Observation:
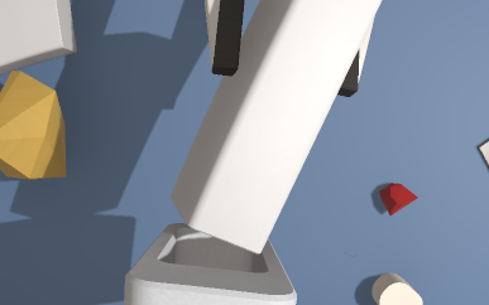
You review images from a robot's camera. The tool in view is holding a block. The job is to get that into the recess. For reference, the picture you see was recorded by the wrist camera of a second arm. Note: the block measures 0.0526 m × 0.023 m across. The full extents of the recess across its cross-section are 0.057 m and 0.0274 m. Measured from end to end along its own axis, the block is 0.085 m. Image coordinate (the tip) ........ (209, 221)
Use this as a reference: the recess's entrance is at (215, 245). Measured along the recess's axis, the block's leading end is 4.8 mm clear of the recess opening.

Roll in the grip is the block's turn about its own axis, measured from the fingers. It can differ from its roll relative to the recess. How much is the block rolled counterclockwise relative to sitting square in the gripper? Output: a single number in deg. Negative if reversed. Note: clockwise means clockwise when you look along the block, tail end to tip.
8

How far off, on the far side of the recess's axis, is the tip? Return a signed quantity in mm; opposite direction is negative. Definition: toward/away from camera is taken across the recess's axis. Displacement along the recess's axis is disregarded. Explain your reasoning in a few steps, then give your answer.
Tip at (209, 221), recess at (215, 245)
Gap along the axis ≈ 4.8 mm
Pushed straight in, it lands at (207, 235)
Its miss has a component of 8.9 px away from the camera
Scale that way ≈ 0.56 px/mm
Offset = 8.9 / 0.56 = 15.9 mm
Final answer: 15.9

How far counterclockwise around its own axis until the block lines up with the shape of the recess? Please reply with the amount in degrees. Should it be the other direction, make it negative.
-13

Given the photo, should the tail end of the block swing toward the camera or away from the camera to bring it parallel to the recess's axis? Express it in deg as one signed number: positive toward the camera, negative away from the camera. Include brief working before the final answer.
If it were straight, the block would be seen about 82° from end-on
It's seen about 82° from end-on
Its tail end leans 82 - 82 = 0°
Final answer: 0

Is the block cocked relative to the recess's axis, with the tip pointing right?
No

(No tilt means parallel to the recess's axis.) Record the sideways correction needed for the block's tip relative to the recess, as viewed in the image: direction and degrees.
Right, 17°
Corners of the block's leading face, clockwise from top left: (170, 196), (223, 217), (260, 255), (187, 227)
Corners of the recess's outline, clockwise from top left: (178, 226), (255, 235), (270, 274), (154, 262)
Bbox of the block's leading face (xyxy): [170, 196, 260, 255]
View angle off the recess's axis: 79°
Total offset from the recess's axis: 16.1 mm
